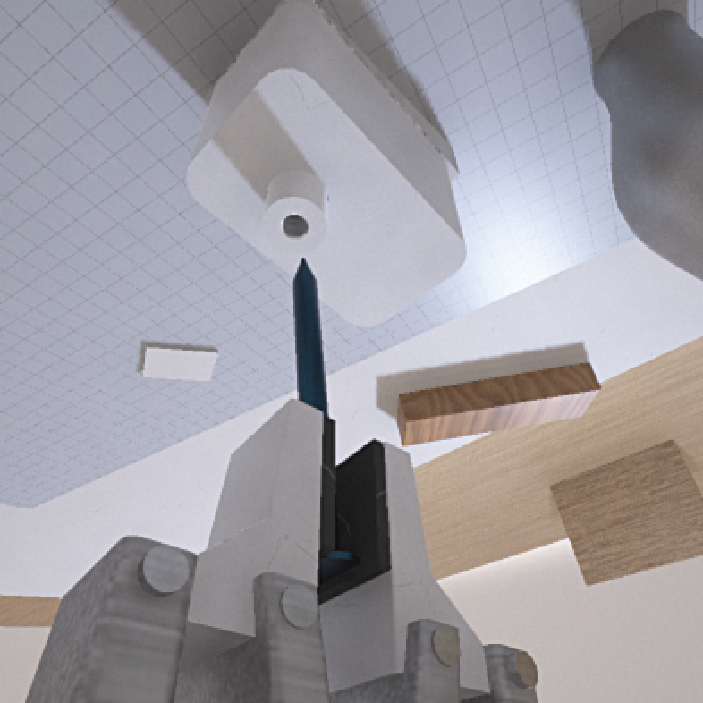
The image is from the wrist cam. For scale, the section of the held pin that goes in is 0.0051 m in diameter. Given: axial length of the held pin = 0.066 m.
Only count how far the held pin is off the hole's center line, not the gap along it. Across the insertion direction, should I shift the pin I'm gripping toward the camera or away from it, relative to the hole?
I should shift it away from the camera.
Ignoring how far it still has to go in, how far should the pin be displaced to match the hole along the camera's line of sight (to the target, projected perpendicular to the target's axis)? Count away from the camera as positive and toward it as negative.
+3.2 mm
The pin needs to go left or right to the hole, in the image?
Left
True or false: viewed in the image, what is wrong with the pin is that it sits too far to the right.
True
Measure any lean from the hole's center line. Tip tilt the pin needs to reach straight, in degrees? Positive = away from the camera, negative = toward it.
+3°
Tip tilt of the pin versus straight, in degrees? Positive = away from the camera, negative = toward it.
-3°
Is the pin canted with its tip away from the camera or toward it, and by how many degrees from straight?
Tip toward the camera, 3°
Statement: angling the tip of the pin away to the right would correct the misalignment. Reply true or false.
true
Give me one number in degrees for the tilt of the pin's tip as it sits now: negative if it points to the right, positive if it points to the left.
+5°
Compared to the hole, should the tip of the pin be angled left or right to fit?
Right.
